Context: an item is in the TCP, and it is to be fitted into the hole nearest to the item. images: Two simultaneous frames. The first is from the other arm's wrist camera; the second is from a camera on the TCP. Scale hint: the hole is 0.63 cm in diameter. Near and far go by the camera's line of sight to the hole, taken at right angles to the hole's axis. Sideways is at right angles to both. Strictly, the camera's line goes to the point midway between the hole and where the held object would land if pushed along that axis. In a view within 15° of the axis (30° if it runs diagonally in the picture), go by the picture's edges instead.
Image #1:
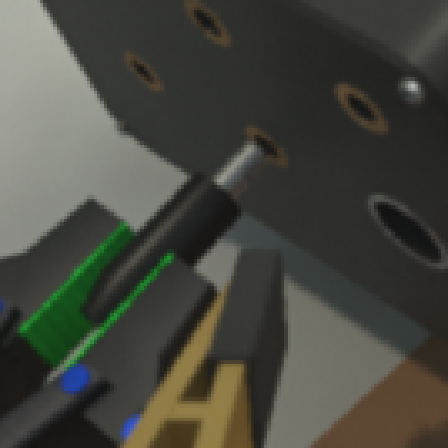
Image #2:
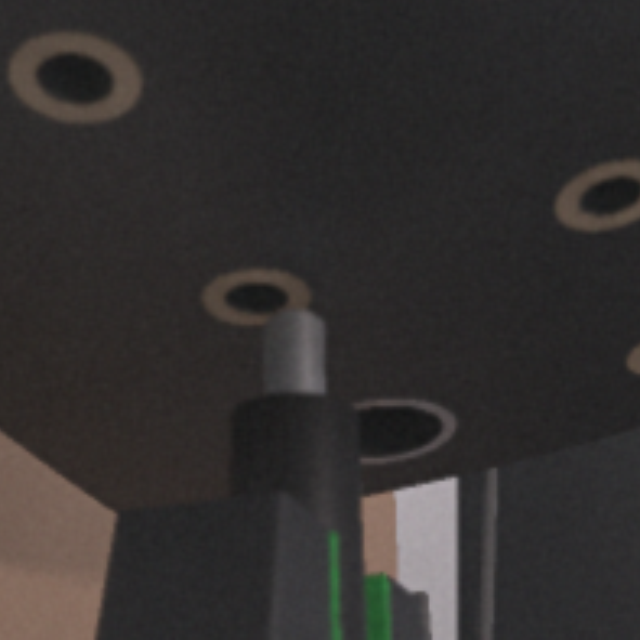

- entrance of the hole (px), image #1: (267,146)
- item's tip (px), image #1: (259,149)
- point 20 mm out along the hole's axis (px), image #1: (190,226)
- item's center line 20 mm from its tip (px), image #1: (182,231)
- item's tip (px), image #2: (293,318)
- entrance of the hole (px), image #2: (256,298)
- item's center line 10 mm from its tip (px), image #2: (293,409)
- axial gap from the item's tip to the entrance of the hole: 2.3 mm
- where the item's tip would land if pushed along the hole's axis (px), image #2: (292,299)
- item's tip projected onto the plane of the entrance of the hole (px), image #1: (268,140)

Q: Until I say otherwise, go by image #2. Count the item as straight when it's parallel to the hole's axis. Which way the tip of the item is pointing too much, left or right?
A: It points too much to the right.

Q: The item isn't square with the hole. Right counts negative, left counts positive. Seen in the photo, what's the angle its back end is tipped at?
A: 2°

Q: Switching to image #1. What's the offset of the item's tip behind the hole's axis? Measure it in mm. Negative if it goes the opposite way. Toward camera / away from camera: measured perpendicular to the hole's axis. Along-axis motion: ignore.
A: -3.4

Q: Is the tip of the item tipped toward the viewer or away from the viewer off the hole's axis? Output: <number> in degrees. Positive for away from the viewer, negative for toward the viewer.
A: -2

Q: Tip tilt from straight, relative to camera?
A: 2° toward the camera.

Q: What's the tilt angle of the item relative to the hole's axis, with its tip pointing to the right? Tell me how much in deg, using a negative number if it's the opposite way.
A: -1
